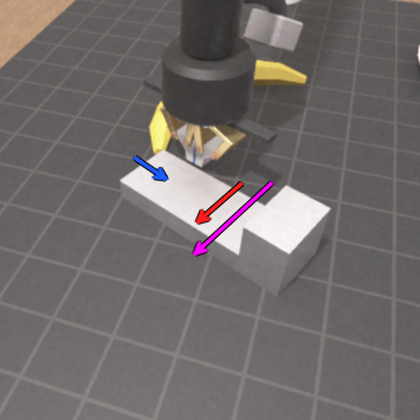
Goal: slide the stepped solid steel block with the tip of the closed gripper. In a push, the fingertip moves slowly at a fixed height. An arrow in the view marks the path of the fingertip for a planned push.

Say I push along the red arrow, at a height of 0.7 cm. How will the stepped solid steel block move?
It slides, and turns counterclockwise by about 30° (seen from above).
